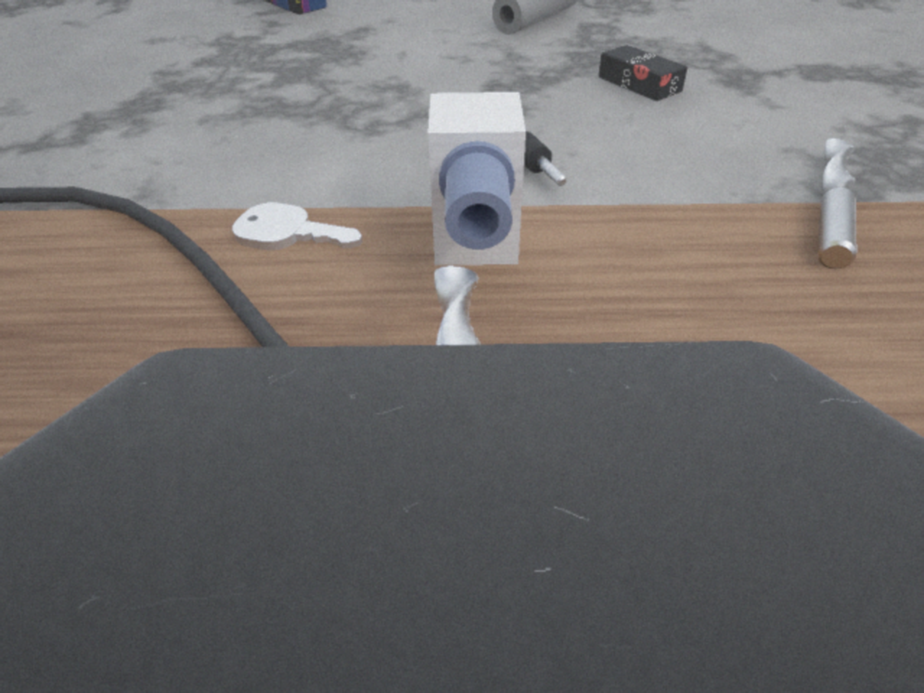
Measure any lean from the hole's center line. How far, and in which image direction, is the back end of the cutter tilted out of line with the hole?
2° to the right
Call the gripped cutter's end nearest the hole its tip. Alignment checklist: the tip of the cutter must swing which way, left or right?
right
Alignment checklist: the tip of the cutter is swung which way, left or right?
left
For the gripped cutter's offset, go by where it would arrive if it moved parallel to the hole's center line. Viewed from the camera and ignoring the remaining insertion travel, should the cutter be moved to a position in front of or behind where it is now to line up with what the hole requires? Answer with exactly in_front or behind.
in_front
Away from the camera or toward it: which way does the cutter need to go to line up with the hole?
toward
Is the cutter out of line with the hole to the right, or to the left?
left
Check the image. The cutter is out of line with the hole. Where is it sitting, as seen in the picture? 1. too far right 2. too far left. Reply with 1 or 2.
2
